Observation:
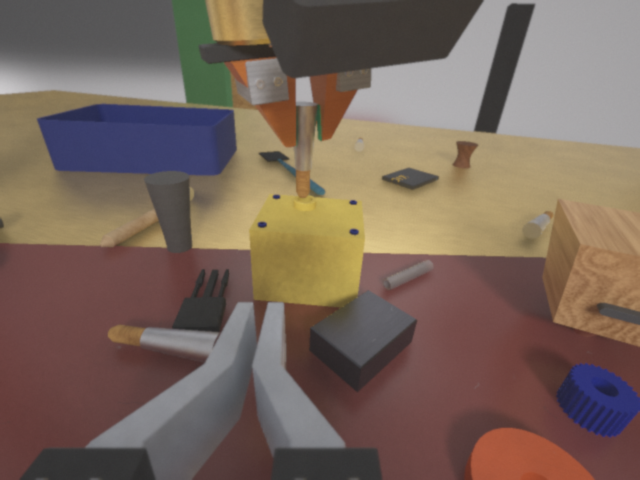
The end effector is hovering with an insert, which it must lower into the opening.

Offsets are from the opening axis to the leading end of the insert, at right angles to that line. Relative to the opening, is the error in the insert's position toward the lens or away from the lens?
Away from the lens
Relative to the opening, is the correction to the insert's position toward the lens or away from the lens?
Toward the lens
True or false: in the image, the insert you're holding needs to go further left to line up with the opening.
False
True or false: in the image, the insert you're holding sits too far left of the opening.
True
